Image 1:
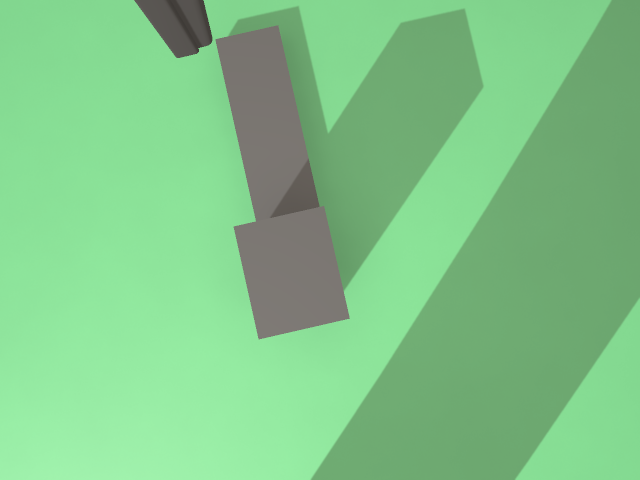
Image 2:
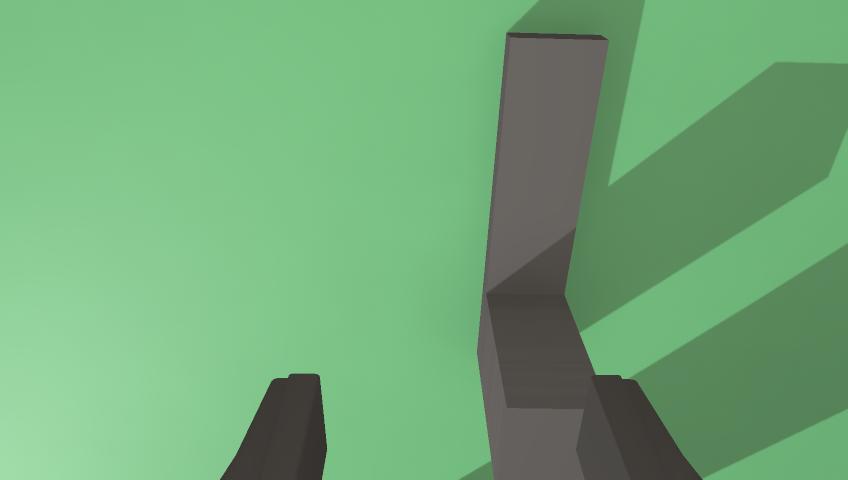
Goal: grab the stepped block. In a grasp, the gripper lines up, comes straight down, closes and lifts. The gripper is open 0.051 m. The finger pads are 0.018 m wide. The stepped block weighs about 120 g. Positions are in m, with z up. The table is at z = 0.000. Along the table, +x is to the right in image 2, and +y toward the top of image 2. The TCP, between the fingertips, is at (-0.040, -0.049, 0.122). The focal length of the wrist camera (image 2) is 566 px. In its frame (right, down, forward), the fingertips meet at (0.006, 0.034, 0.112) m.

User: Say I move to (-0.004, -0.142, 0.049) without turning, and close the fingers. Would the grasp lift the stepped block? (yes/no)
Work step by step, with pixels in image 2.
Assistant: Open fingertips: (463, 443) and (593, 443)
Their height above the table: 0.049 m
Way in: clear.
The fingers overlap it by 0.025 m from their tips.
Width at the pads: 0.032 m
Once gripped, the pads press on it head-on.
Weight: about 120 g
Center of mass: (532, 324), 0.037 m horizontally from the middle of where it's gripped
The pads can hold that.
Answer: yes
